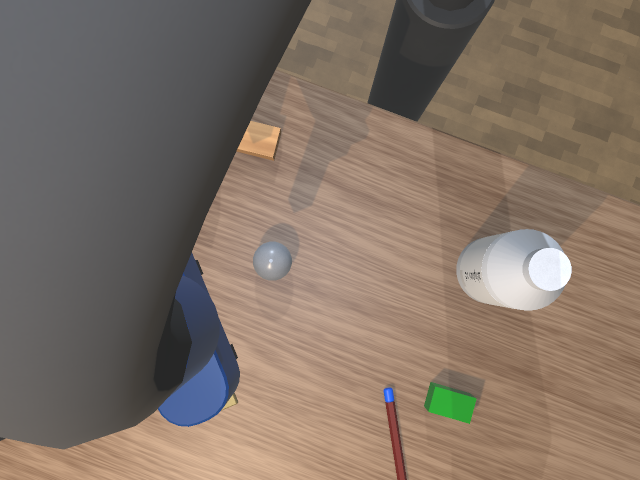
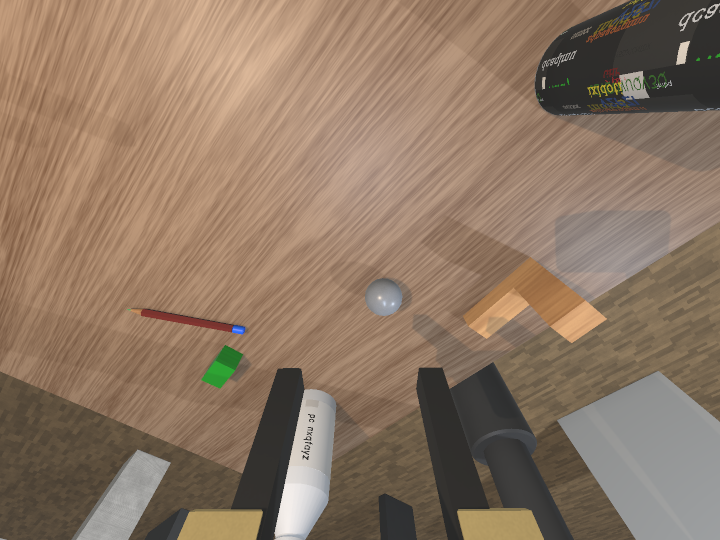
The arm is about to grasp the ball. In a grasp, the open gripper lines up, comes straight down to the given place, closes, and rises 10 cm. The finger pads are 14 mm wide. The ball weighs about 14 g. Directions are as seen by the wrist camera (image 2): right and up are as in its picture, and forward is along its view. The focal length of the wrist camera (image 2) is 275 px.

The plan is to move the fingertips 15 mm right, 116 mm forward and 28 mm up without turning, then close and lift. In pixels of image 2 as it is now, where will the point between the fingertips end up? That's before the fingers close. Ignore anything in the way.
(377, 293)

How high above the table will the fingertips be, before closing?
35 mm

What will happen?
The fingers miss it, and close on air.
